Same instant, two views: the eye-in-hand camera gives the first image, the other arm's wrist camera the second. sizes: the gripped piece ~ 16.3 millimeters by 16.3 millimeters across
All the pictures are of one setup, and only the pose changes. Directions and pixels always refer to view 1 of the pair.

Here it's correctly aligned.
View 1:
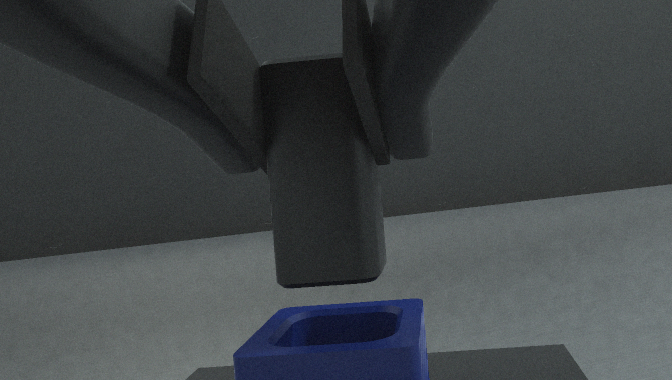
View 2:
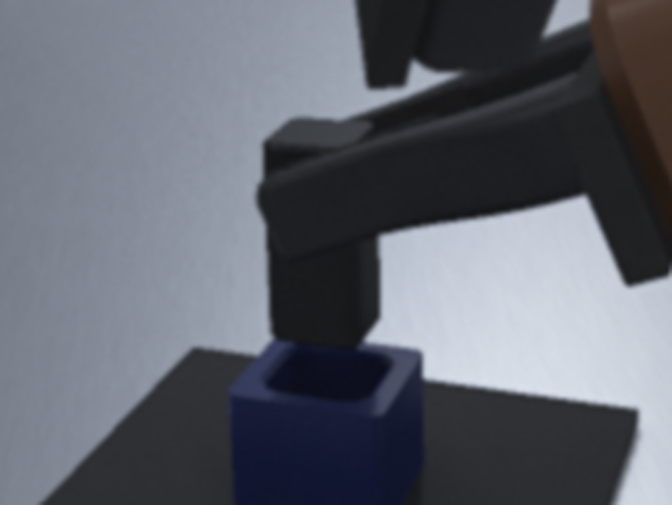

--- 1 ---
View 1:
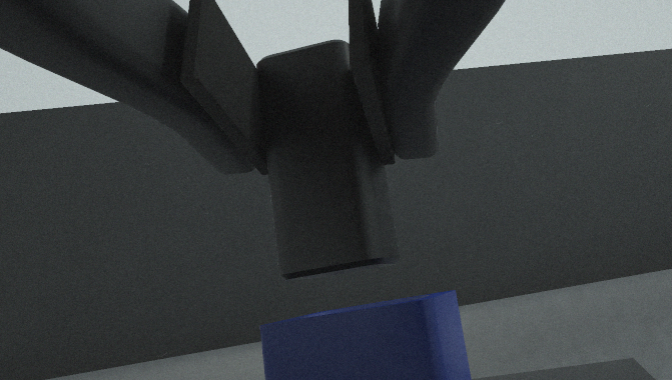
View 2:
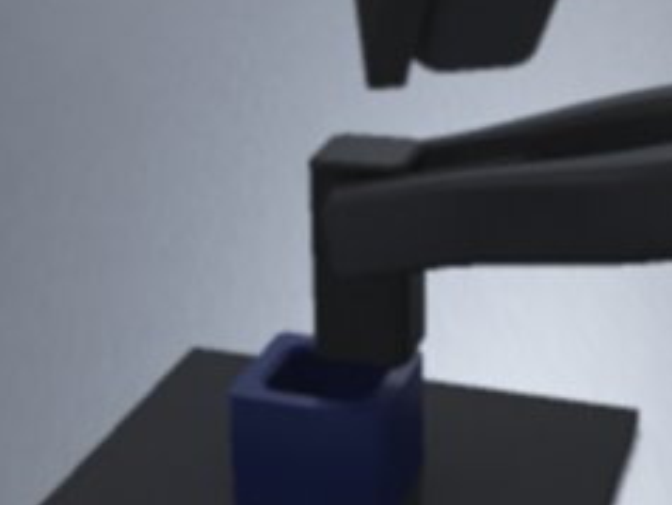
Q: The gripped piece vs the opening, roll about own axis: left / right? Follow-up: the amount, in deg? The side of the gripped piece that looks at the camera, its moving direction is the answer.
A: right, 1°
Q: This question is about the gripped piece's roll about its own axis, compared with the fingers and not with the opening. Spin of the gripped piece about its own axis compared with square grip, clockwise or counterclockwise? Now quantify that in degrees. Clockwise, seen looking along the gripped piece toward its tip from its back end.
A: clockwise, 8°
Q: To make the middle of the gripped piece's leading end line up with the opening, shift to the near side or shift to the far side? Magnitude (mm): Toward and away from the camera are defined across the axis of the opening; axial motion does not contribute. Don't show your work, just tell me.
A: far side, 7.5 mm
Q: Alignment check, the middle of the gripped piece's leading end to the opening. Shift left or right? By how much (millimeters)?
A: right, 3.0 mm
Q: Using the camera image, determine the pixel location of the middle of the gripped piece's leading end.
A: (343, 271)
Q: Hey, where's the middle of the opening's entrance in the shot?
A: (367, 306)
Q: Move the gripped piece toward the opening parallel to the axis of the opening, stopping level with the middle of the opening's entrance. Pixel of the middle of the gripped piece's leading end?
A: (348, 310)

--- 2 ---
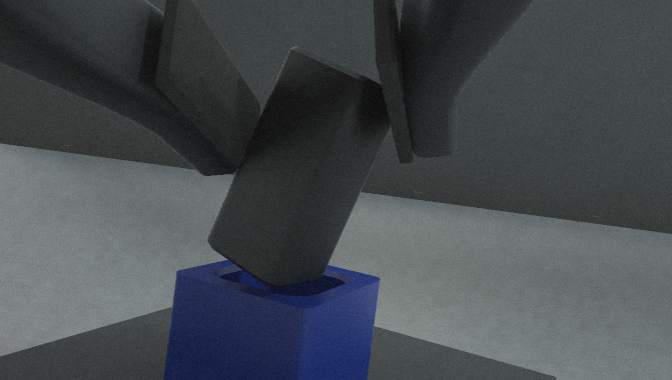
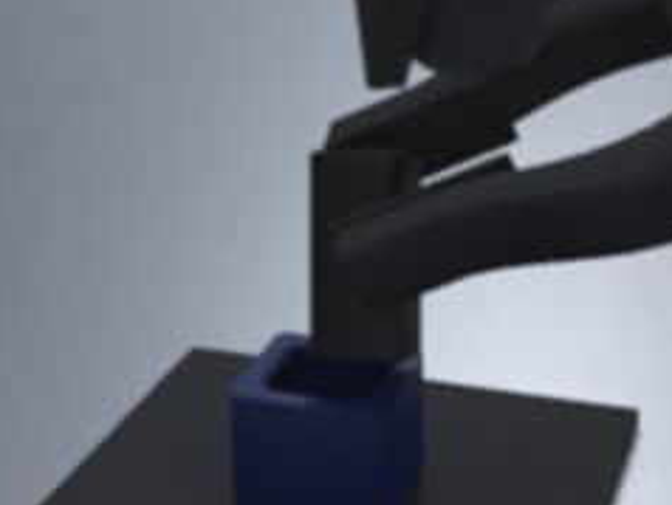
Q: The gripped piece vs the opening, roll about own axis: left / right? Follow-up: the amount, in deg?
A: left, 1°
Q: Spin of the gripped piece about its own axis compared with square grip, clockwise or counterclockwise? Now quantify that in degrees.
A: clockwise, 22°
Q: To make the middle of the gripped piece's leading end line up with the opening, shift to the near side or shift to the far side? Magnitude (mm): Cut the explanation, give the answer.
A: far side, 5.9 mm
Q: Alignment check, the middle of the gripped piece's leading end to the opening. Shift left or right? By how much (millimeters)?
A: right, 3.7 mm
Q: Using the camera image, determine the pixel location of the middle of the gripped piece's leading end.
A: (265, 262)
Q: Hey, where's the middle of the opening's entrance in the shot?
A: (285, 275)
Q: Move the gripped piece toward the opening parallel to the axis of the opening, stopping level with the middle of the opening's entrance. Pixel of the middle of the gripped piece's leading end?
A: (262, 282)

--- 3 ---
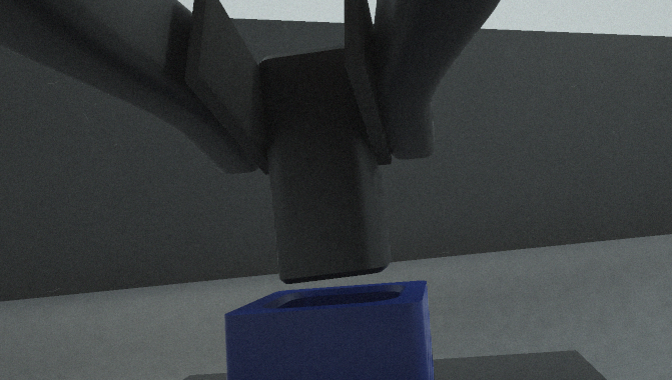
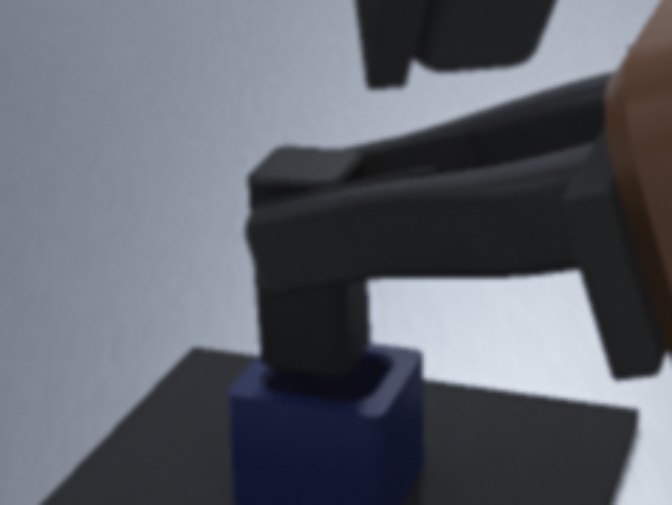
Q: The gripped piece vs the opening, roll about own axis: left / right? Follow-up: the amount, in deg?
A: 0°
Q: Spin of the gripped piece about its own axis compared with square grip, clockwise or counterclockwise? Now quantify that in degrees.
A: 0°
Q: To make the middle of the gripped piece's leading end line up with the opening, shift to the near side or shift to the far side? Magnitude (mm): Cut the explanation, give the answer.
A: near side, 1.8 mm
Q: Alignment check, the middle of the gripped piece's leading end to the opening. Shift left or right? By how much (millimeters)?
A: left, 0.4 mm
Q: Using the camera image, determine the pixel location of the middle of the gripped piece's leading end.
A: (339, 274)
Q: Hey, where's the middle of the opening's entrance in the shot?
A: (338, 295)
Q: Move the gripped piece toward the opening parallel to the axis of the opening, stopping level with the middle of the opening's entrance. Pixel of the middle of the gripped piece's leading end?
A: (340, 293)

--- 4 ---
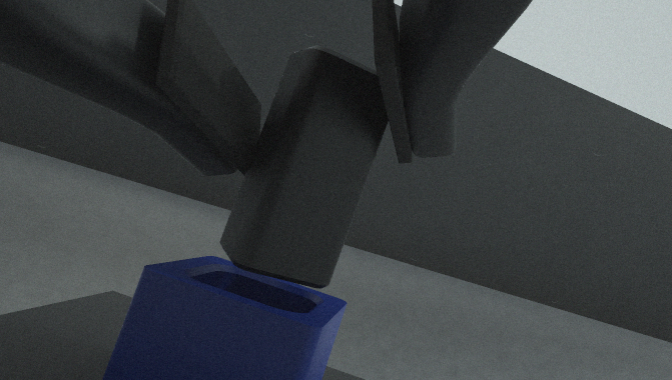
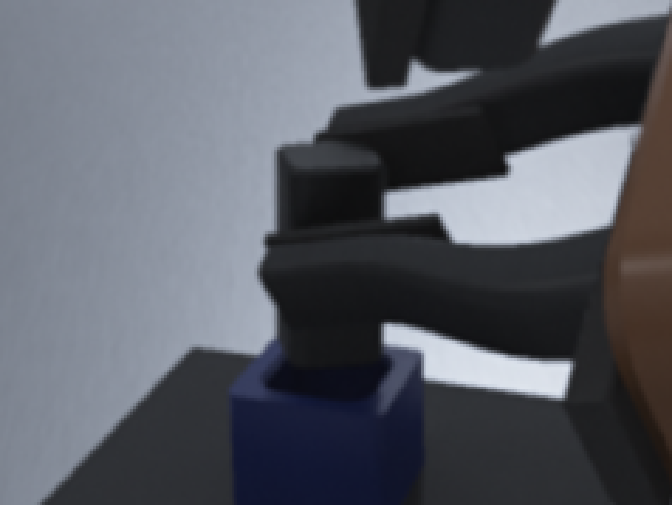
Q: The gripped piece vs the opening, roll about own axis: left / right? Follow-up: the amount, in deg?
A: right, 31°
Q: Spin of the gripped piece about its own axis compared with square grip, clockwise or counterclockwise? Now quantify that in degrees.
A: counterclockwise, 32°
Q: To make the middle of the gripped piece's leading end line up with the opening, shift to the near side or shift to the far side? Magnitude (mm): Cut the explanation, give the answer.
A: far side, 0.2 mm
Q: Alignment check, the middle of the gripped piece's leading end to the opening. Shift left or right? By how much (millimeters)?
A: left, 1.0 mm
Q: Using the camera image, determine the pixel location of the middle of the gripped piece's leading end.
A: (271, 267)
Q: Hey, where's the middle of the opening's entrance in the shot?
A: (258, 286)
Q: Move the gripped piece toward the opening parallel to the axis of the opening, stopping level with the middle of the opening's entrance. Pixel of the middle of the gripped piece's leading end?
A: (264, 288)
